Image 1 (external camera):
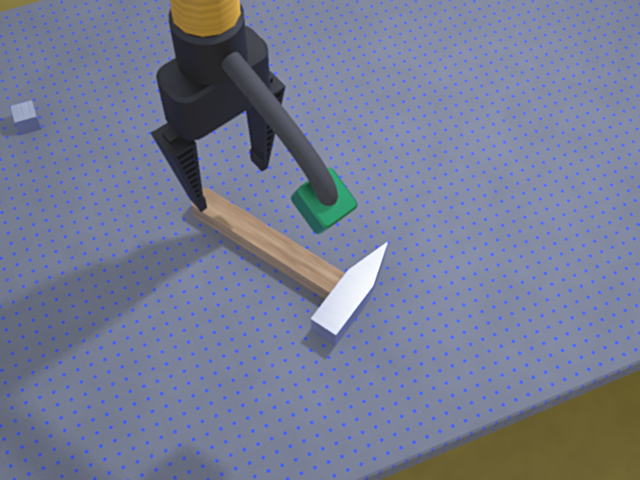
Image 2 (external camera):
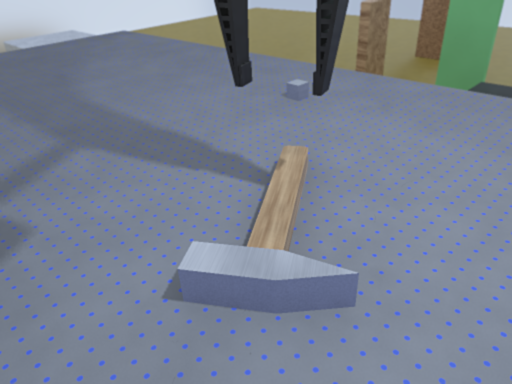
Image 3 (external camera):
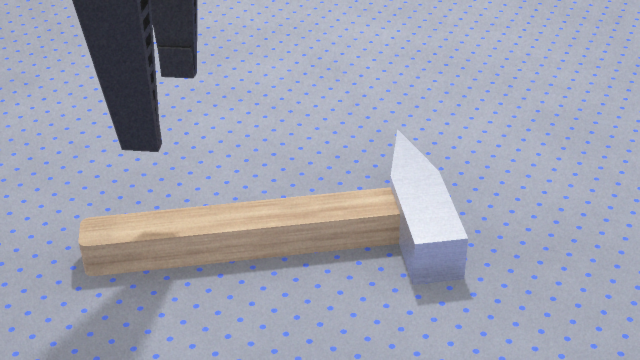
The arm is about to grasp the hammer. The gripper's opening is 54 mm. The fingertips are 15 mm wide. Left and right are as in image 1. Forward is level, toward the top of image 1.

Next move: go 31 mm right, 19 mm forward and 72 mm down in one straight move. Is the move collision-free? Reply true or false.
false
